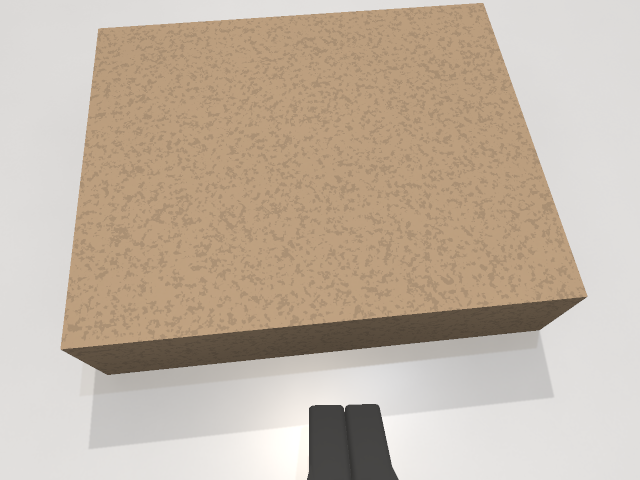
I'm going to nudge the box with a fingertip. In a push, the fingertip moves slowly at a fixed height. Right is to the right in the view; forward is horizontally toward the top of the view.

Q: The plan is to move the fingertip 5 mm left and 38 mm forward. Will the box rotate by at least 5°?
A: No
